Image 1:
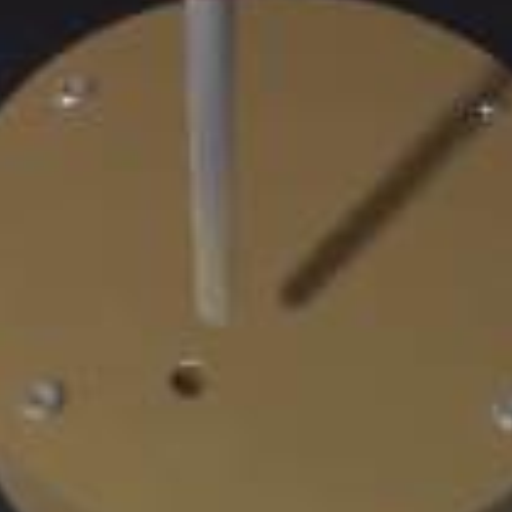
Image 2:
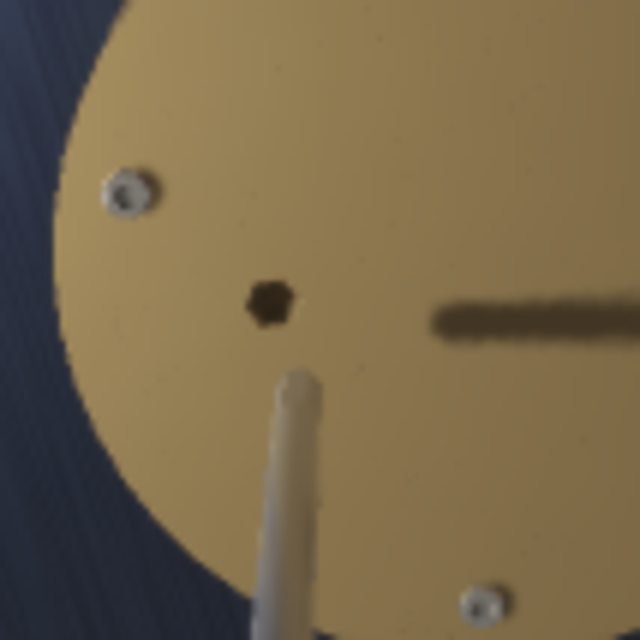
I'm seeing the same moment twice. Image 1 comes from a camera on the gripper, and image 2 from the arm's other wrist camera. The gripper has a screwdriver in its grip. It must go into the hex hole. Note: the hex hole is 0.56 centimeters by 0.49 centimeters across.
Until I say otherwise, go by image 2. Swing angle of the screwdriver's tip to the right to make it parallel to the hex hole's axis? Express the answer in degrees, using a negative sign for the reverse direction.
-3
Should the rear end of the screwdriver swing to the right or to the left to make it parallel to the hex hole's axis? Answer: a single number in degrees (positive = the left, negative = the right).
-3
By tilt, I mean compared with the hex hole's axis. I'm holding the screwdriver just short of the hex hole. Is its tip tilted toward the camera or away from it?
Toward the camera.
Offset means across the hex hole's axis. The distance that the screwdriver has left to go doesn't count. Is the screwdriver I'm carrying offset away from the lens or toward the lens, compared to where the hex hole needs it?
It's offset away from the lens.
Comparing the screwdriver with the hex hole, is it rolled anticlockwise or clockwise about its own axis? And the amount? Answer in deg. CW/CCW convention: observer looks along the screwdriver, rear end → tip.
Hard to tell from this view: somewhere between 4 degrees clockwise and 29 degrees anticlockwise. I'd look again from closer, or from another side.
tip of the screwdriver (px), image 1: [216, 309]
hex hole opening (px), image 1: [189, 379]
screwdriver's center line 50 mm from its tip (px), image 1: [212, 81]
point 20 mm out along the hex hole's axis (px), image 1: [185, 303]
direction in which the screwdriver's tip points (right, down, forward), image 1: [0.03, 0.48, 0.88]
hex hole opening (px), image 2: [273, 304]
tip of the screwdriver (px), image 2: [299, 387]
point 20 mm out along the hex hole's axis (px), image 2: [276, 362]
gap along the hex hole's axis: 18.8 mm
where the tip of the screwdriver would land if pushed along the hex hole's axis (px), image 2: [295, 330]
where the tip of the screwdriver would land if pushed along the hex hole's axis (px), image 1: [217, 380]
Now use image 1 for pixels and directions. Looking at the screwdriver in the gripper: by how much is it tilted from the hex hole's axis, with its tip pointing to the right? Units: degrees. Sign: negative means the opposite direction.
0
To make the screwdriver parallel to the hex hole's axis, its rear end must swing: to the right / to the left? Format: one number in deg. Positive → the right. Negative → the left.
0
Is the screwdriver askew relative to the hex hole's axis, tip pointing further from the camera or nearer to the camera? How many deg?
further, 4 degrees
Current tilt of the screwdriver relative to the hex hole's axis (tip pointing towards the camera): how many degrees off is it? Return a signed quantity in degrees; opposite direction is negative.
-4
